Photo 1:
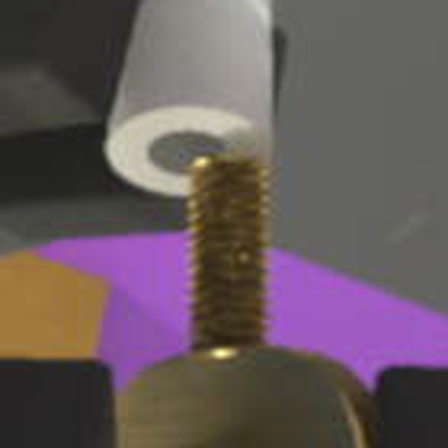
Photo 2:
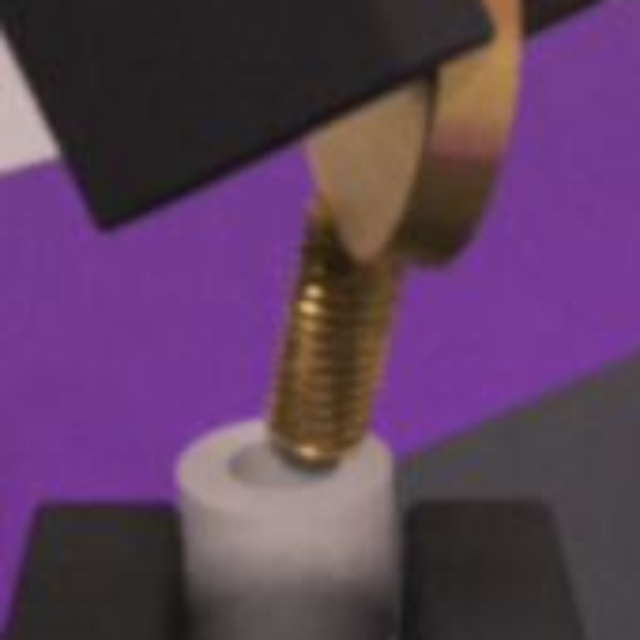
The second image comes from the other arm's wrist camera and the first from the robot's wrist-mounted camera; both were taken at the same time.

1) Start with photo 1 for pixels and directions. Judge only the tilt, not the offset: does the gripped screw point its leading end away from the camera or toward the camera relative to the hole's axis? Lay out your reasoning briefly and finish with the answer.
If it were straight, the gripped screw would be seen about 58° from end-on
It's seen about 72° from end-on
Its rear end leans 72 - 58 = 14° away from the camera, so its leading end points toward the camera
=> toward
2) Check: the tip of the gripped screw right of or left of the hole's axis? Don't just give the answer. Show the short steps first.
Leading end at [228, 166], hole at [190, 154]
Gap along the axis ≈ 1.0 mm
Pushed straight in, it lands at [228, 156]
Its miss has a component of 38.7 px right
Scale that way ≈ 10.37 px/mm
Offset = 38.7 / 10.37 = 3.7 mm
=> right
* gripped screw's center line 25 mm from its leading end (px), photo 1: [229, 434]
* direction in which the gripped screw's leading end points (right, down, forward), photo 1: [-0.01, -0.94, 0.34]
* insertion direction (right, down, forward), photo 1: [0.00, -0.83, 0.56]
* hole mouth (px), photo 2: [284, 463]
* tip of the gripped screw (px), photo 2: [314, 431]
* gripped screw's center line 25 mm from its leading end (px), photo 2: [381, 122]
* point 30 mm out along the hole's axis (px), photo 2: [265, 58]
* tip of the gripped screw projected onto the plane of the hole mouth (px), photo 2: [314, 443]
